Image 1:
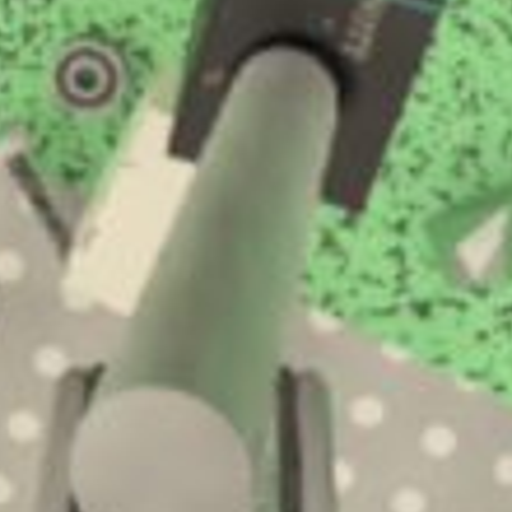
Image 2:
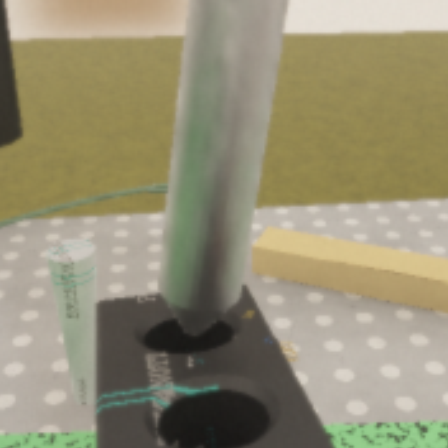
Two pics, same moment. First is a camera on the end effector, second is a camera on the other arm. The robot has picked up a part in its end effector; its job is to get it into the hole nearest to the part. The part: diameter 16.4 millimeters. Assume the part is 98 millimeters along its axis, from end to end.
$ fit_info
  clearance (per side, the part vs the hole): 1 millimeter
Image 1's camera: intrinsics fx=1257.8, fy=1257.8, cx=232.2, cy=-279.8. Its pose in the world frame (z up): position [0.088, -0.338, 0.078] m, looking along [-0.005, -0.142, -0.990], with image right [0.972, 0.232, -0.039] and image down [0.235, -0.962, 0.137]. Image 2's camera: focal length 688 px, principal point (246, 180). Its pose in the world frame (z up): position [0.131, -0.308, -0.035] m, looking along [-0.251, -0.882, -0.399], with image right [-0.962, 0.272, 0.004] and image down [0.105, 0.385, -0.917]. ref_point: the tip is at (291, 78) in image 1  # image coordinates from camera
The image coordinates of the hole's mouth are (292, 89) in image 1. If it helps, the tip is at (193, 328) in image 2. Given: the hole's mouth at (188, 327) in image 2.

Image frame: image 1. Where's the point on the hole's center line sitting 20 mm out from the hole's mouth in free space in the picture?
(288, 165)
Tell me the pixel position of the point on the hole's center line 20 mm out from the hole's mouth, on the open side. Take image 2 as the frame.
(182, 234)
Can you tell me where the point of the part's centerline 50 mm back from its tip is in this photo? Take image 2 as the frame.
(226, 89)
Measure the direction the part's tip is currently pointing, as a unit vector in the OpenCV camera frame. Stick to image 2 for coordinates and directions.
[-0.14, 0.91, 0.39]
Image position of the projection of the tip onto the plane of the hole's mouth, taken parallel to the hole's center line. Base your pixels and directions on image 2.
(194, 331)
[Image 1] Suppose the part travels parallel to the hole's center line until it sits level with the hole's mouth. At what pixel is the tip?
(291, 76)
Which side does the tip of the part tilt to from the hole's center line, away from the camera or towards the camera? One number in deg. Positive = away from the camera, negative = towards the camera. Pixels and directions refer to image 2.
10
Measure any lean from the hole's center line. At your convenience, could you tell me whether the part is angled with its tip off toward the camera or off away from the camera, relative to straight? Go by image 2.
Away
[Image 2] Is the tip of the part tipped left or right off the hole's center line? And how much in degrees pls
Left, 9°
